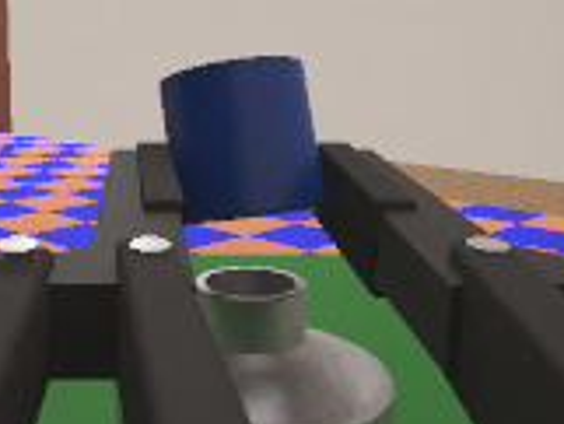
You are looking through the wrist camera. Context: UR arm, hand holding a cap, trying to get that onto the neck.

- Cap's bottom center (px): (251, 216)
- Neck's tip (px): (249, 281)
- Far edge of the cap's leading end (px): (254, 217)
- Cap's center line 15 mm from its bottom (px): (238, 131)
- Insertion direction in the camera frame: [0.02, 1.00, 0.08]
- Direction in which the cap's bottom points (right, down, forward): [0.12, 0.98, -0.18]
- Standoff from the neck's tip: 11 mm
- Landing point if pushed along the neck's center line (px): (252, 278)
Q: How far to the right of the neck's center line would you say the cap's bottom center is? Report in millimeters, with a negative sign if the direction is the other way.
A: 0
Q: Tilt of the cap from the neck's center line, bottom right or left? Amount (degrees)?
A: 8° right
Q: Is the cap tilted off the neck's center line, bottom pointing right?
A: Yes
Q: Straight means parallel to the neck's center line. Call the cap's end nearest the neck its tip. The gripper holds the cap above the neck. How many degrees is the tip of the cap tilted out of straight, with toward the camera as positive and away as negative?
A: +14°
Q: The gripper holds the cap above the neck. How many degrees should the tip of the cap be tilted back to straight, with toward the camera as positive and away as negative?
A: -14°
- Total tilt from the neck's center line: 16°
